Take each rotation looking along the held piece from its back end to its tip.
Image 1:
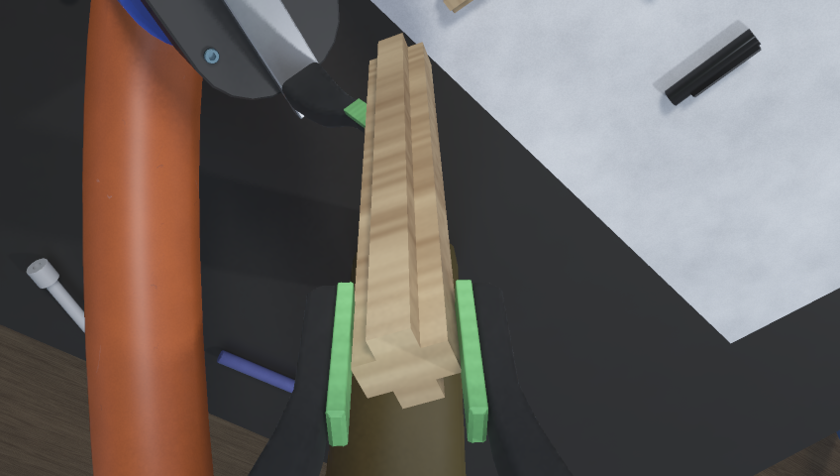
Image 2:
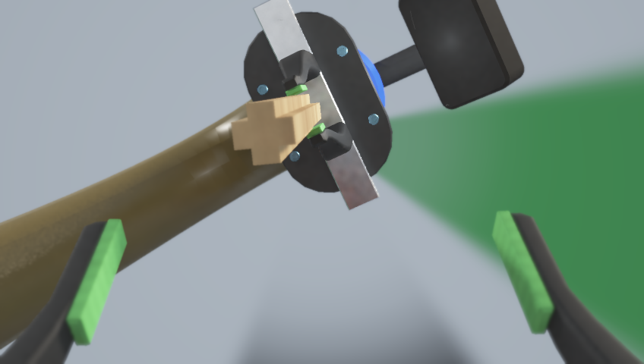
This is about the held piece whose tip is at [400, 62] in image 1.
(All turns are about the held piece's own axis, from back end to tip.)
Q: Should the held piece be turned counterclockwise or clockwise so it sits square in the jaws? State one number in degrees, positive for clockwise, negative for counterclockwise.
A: 20
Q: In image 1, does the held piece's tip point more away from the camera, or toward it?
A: away
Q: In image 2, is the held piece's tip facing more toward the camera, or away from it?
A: toward
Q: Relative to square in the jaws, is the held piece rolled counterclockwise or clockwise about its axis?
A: counterclockwise
